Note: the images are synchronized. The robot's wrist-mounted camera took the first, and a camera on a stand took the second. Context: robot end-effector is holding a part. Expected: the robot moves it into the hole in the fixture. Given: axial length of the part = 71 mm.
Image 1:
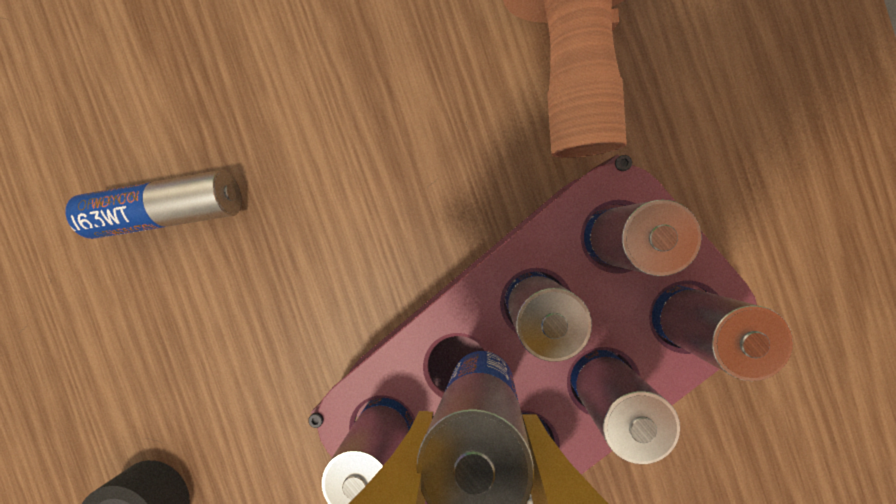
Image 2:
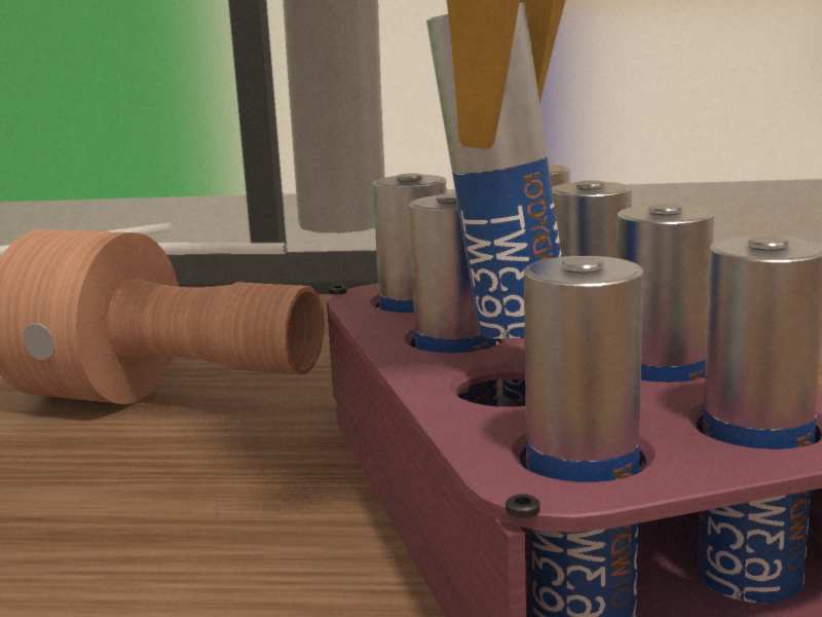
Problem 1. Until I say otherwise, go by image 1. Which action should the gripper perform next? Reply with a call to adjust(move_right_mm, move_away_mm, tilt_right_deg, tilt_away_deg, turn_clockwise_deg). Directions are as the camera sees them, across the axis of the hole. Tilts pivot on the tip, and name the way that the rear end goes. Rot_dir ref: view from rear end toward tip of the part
adjust(-9.1, -0.3, 2, 7, 0)
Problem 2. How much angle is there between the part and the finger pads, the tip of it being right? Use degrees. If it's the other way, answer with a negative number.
3
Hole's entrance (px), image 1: [458, 367]
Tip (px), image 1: [482, 381]
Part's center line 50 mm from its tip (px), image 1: [478, 431]
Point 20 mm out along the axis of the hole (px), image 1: [455, 387]
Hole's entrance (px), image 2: [508, 384]
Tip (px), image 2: [524, 325]
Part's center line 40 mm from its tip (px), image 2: [497, 151]
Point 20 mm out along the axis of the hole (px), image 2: [507, 298]
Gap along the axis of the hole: 11 mm
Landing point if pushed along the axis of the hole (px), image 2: [525, 371]
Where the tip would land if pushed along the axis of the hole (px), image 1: [482, 370]
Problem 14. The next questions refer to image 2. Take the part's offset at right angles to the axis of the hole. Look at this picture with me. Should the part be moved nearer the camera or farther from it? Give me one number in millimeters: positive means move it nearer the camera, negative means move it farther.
+8 mm
